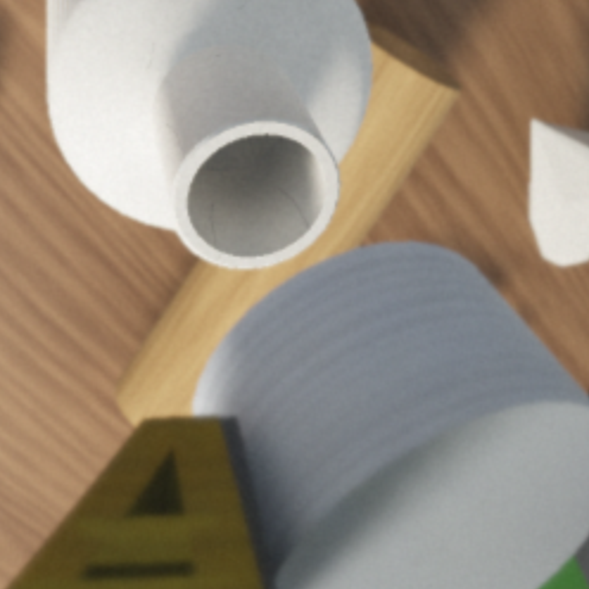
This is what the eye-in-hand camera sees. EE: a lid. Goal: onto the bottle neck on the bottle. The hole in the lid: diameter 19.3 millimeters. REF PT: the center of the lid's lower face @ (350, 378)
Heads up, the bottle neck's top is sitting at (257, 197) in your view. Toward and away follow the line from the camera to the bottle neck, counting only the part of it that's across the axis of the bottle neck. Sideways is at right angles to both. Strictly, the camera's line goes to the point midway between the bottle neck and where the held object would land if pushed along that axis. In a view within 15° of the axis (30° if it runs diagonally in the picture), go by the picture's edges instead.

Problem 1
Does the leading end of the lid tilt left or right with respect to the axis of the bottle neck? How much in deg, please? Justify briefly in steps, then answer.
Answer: Leading end at (350, 378)
10 mm back along its center line: (410, 477)
If it were straight, that would be at (390, 480)
The difference has a component of 19.8 px right
At about 16.17 px/mm, that's 19.8 / 16.17 = 1.2 mm
Its rear end leans asin(1.2 / 10) = 7° that way, so its leading end points left
So: 7 degrees left
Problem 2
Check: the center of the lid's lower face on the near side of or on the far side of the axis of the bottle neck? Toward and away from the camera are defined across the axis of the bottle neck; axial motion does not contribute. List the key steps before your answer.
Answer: Leading end at (350, 378), bottle neck at (257, 197)
Gap along the axis ≈ 31.7 mm
Pushed straight on, it lands at (262, 165)
Its miss has a component of 27.4 px to the near side
Scale that way ≈ 8.64 px/mm
Offset = 27.4 / 8.64 = 3.2 mm
So: near side
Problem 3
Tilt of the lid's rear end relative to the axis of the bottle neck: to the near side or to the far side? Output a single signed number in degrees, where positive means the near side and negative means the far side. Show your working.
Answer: Leading end at (350, 378)
10 mm back along its center line: (410, 477)
If it were straight, that would be at (390, 480)
The difference has a component of 5.9 px to the far side
At about 9.71 px/mm, that's 5.9 / 9.71 = 0.6 mm
Its rear end leans asin(0.6 / 10) = 3° that way, so its leading end points to the near side
So: -3
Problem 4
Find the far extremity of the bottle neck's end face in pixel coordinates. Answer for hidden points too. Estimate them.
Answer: (283, 262)
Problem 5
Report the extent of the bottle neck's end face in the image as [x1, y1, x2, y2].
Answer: [171, 119, 341, 269]
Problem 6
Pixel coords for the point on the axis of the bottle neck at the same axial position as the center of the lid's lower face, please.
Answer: (339, 416)
